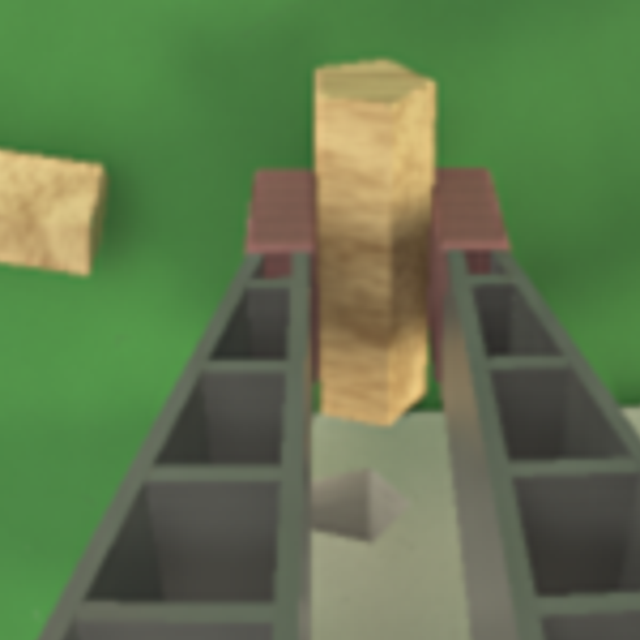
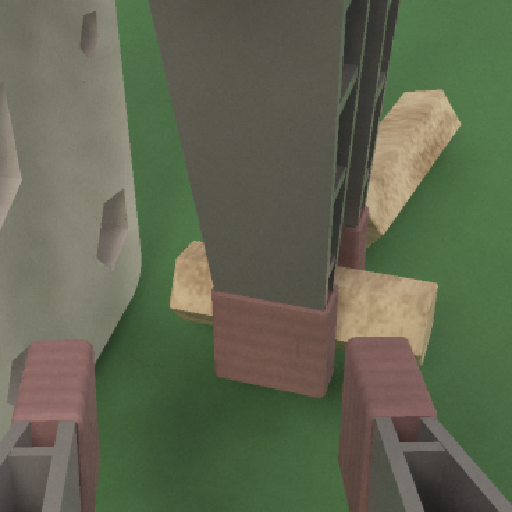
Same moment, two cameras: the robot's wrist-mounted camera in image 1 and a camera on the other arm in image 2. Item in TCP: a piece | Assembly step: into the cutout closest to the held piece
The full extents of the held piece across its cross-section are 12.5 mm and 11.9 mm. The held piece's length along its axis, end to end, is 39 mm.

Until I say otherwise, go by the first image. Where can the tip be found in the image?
(367, 394)

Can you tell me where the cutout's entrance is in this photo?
(352, 504)

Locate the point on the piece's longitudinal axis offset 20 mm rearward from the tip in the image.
(368, 244)

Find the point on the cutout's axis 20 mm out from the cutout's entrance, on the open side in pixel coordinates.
(352, 367)

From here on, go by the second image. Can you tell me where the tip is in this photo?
(182, 280)

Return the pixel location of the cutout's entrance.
(113, 230)

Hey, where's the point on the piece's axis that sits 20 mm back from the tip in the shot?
(307, 303)

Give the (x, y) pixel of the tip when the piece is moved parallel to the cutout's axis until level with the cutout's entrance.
(112, 267)

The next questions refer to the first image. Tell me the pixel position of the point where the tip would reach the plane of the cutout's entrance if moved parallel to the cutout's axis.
(367, 471)

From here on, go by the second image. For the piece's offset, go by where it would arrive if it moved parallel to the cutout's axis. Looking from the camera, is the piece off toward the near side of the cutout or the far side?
Far side

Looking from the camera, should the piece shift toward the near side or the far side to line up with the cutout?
Near side

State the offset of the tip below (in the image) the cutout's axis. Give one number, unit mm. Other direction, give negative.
5.7

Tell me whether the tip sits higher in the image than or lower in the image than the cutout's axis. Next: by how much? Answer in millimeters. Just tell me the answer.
5.7 mm lower

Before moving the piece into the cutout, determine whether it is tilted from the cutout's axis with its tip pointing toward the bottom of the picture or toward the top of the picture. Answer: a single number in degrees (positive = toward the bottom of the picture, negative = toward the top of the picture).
0

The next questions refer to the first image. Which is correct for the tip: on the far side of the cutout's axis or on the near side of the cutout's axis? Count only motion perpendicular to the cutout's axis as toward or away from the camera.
Far side

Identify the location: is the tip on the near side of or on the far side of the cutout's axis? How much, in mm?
6.0 mm to the far side
